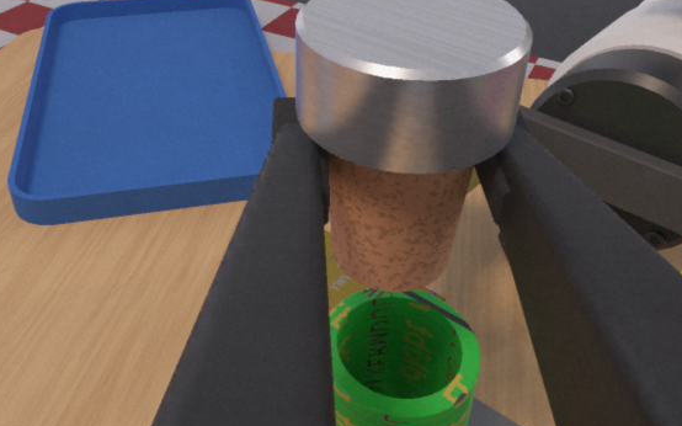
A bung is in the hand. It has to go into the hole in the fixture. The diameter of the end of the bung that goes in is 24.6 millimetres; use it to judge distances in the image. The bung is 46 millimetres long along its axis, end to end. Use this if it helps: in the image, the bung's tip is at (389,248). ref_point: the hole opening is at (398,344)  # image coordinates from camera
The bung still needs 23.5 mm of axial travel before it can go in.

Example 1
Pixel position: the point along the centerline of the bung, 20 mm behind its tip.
(398,160)
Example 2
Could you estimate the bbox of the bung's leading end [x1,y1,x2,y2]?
[331, 210, 448, 291]
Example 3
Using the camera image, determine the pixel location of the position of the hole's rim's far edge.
(403,297)
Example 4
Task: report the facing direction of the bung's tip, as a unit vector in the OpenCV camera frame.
[0.00, 0.84, 0.54]
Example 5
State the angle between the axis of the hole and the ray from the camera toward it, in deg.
40
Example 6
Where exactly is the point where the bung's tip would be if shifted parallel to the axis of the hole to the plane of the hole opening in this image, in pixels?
(381,334)
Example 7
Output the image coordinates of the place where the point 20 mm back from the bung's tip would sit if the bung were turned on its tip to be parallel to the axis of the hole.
(398,160)
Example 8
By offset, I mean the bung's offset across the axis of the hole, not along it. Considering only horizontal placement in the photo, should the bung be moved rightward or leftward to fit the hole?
It should be moved rightward.
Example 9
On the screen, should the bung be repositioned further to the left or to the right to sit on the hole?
It should be repositioned further to the right.
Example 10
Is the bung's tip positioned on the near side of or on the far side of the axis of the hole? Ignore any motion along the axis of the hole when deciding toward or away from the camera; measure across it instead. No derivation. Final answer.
Far side
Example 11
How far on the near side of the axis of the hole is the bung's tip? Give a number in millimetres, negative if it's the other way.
-2
